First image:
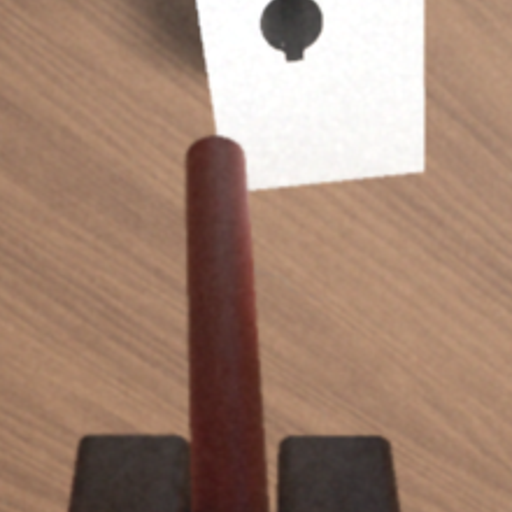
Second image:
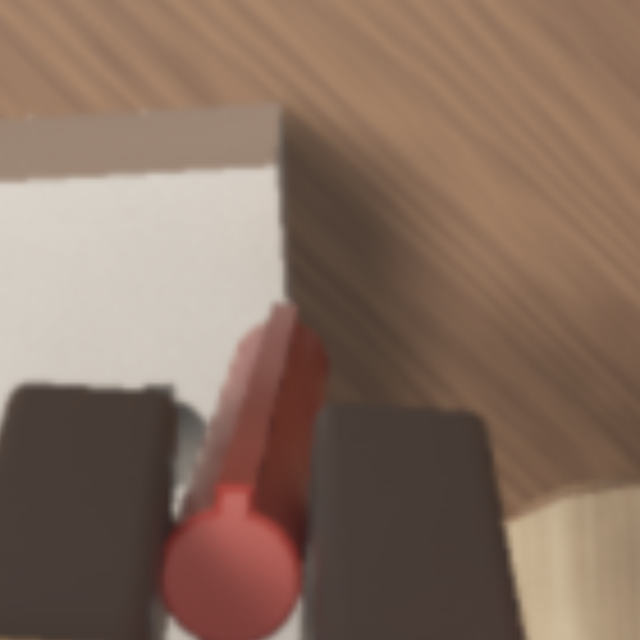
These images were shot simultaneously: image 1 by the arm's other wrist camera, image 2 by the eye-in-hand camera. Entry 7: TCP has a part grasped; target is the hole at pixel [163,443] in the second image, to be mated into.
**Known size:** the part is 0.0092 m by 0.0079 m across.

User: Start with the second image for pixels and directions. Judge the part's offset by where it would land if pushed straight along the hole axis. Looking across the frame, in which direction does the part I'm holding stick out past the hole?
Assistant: To the right.
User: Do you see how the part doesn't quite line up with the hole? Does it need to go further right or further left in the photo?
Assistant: It needs to go further left.
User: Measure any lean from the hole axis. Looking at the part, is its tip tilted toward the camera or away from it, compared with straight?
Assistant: away
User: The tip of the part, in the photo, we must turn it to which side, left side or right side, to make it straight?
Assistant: left
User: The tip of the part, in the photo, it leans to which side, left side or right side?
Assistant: right
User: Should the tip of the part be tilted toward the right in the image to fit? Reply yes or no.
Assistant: no
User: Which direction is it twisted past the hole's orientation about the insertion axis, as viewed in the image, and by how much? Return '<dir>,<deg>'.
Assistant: clockwise,7
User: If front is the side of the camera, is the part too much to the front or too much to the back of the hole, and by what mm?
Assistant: Too much to the front, 12 mm.
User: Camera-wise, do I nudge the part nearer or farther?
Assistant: farther
